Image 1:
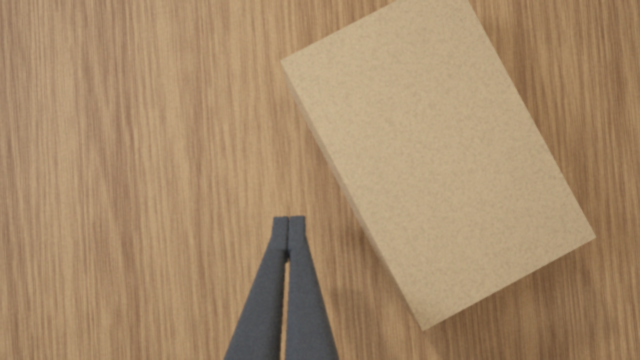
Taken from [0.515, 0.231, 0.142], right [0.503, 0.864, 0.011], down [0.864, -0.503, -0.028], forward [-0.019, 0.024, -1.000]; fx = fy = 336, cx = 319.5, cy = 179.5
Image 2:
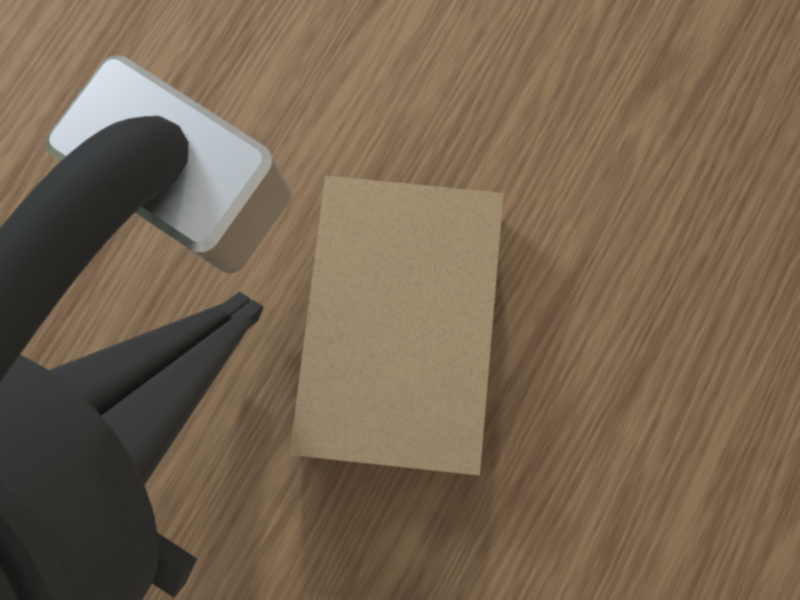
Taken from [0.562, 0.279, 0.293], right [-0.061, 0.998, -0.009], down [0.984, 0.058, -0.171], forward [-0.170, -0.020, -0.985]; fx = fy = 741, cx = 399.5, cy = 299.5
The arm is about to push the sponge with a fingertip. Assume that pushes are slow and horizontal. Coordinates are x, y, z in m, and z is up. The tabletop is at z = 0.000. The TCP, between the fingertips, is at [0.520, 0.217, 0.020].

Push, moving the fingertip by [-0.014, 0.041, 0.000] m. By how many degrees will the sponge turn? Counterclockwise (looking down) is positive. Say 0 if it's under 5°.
-18
